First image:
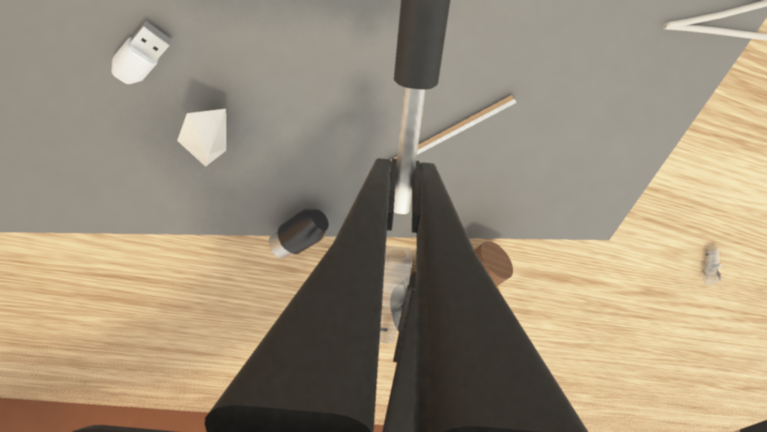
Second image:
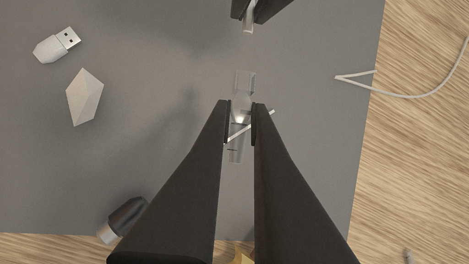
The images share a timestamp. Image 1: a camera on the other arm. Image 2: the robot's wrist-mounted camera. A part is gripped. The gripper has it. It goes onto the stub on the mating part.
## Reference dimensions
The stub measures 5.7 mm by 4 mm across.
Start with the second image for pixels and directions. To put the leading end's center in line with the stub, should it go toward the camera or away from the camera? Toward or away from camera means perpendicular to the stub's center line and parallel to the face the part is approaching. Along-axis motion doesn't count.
toward
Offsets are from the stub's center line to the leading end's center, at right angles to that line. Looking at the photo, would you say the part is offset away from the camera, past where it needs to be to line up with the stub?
Yes
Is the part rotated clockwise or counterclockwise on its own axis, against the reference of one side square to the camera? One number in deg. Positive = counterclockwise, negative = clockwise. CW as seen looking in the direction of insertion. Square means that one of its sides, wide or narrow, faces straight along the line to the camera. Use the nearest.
-13
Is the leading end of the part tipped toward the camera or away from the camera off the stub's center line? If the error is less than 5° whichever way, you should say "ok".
ok
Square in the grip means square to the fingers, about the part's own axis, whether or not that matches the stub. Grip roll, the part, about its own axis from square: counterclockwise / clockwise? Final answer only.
clockwise
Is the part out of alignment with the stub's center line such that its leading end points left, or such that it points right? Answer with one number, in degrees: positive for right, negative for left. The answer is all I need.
+1
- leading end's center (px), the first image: (397,254)
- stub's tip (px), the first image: (400,211)
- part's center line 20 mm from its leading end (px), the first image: (392,294)
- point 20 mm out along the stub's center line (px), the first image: (394,259)
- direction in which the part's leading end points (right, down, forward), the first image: [0.08, -0.79, -0.61]
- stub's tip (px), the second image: (247,33)
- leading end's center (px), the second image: (244,73)
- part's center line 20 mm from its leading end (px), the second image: (240,111)
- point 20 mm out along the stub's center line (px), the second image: (244,69)
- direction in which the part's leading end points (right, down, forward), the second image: [0.09, -0.97, 0.21]
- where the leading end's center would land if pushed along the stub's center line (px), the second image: (247,37)
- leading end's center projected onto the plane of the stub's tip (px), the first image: (403,205)
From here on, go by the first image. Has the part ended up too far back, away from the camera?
Yes
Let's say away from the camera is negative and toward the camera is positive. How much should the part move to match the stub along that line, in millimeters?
+3.6 mm
